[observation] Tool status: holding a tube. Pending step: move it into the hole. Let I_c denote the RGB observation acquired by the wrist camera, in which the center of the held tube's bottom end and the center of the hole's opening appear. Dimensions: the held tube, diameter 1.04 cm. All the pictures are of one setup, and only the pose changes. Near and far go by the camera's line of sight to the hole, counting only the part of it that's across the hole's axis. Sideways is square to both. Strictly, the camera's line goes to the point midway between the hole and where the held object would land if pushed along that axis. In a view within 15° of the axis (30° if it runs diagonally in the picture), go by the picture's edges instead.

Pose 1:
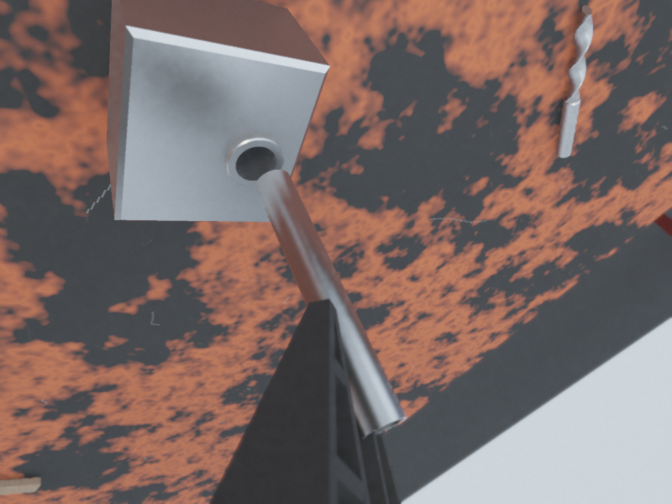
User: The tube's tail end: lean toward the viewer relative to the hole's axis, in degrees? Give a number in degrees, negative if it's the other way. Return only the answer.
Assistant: -11
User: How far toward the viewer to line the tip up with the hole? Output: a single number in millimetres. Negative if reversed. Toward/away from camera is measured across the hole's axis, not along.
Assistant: 5
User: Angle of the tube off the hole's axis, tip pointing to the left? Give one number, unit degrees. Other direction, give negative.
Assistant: 1

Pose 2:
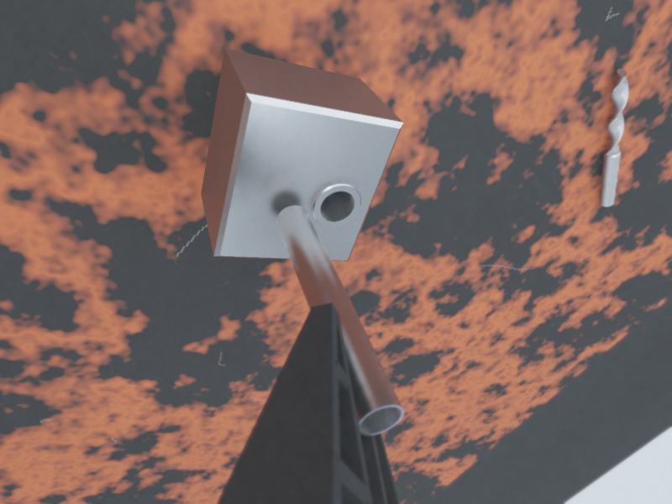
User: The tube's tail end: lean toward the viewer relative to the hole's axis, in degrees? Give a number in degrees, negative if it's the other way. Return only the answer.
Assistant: 0
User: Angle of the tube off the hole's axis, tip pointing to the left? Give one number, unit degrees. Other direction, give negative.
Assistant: 0

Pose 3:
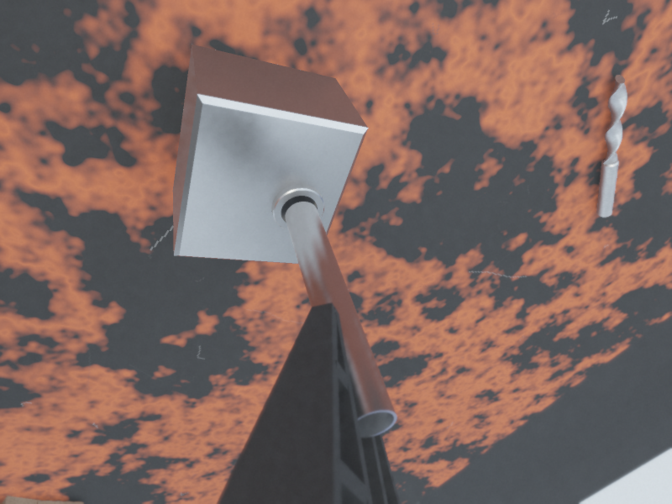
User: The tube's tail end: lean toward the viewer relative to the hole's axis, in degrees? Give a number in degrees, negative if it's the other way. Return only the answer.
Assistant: 0
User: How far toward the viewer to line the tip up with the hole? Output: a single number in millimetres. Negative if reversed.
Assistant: 0
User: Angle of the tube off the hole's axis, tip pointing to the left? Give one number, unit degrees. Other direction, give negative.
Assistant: 0

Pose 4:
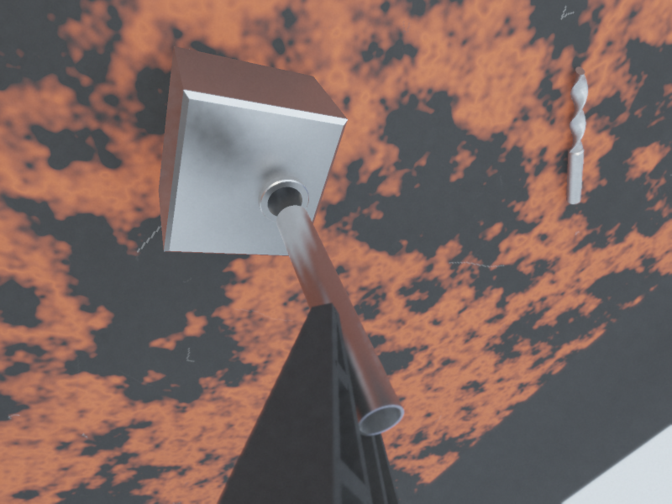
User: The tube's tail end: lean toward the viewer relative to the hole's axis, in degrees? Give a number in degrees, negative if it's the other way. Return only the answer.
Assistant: 0
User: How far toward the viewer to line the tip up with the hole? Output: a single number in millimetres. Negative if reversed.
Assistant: 0
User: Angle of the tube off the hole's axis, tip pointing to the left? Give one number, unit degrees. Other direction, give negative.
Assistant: 0

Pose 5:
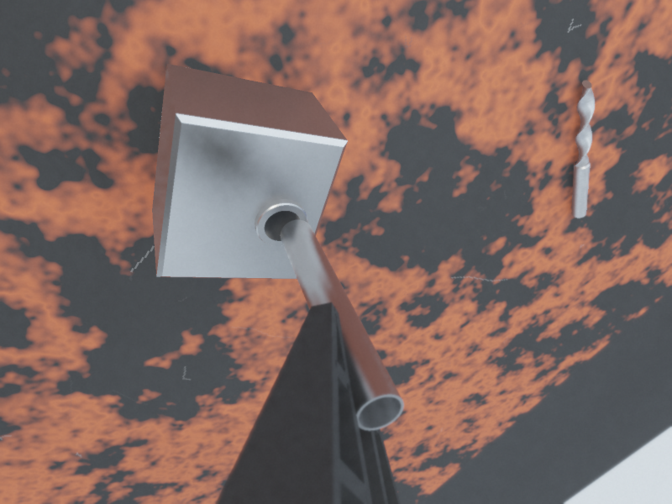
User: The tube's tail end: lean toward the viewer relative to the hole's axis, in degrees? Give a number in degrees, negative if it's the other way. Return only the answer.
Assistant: 7
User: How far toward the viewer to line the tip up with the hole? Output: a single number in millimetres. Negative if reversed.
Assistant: 4

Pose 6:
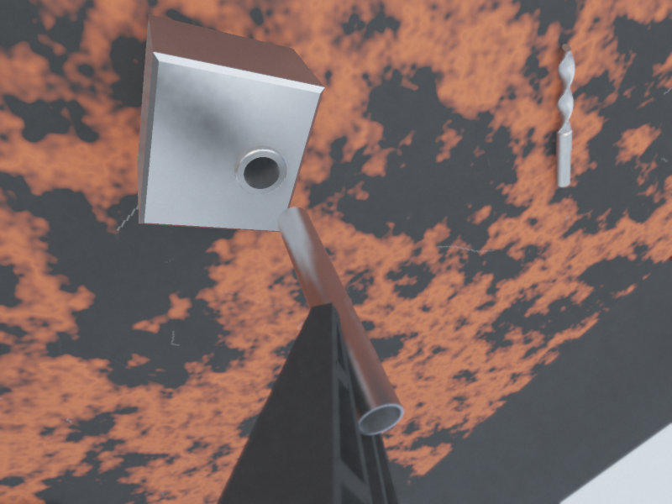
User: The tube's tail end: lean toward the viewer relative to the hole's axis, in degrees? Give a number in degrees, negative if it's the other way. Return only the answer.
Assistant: 1
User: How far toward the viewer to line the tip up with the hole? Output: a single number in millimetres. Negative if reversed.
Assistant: 10
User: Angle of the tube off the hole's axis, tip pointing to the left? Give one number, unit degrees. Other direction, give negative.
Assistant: 0

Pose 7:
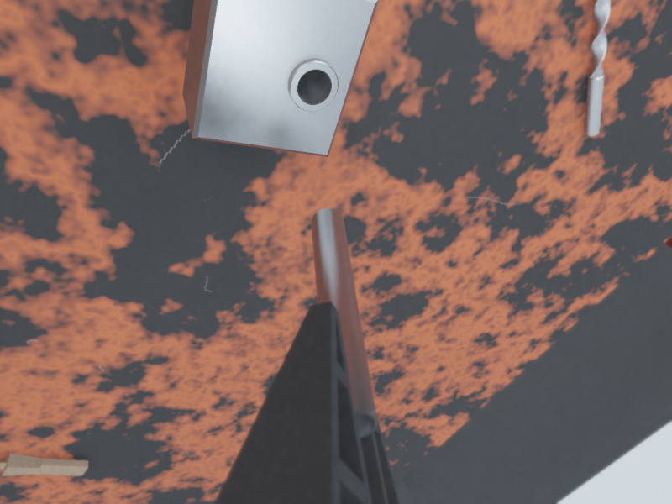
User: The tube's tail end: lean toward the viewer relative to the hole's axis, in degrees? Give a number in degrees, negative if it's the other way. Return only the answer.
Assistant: 8
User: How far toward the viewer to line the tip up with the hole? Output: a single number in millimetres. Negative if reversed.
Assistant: 26
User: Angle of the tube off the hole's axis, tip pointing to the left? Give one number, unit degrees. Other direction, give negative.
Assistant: -11

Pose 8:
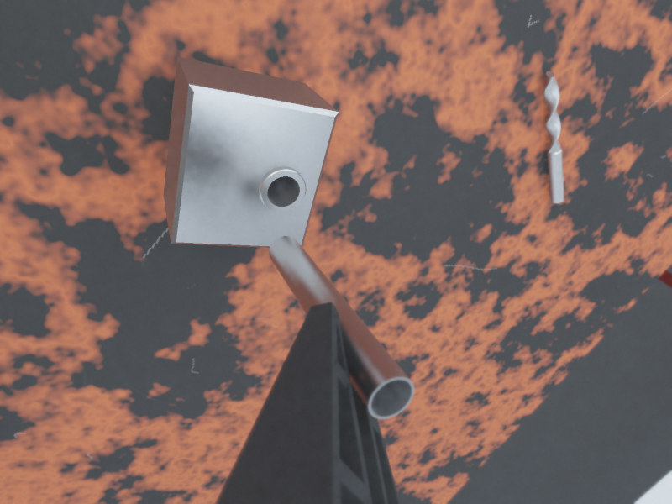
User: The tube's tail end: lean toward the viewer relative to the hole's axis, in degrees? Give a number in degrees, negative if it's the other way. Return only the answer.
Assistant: 6
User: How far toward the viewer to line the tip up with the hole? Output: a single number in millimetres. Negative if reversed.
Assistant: 7
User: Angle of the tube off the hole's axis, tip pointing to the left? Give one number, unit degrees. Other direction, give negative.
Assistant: 5
